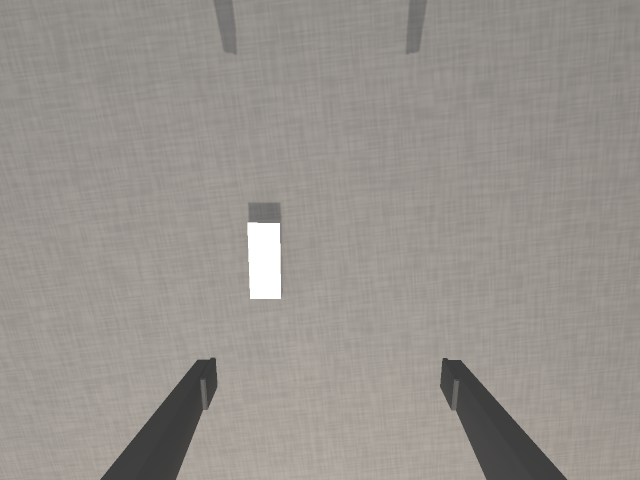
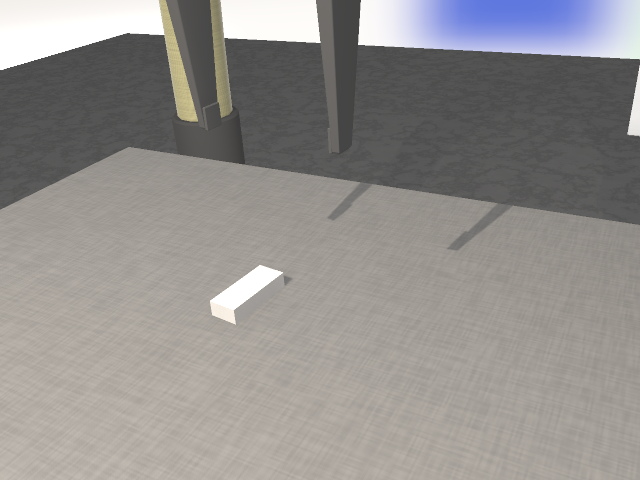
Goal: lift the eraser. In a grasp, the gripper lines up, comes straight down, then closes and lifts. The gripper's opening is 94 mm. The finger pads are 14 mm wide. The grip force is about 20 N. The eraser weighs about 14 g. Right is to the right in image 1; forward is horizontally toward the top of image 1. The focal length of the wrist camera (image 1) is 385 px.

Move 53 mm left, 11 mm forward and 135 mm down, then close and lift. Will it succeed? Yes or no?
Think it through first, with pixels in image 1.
Open fingertips: (192, 255) and (317, 255)
Their height above the table: 6 mm
Way in: clear.
The fingers overlap it by 7 mm from their tips.
Width at the pads: 23 mm
Once gripped, the pads press on it head-on.
Weight: about 14 g
Center of mass: (265, 259), 3 mm horizontally from the middle of where it's gripped
The pads can hold that.
Answer: Yes

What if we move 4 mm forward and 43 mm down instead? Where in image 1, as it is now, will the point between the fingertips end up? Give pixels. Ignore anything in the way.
(327, 317)

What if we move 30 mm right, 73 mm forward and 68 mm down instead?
(381, 181)

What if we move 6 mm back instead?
(328, 385)

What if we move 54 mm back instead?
(328, 478)
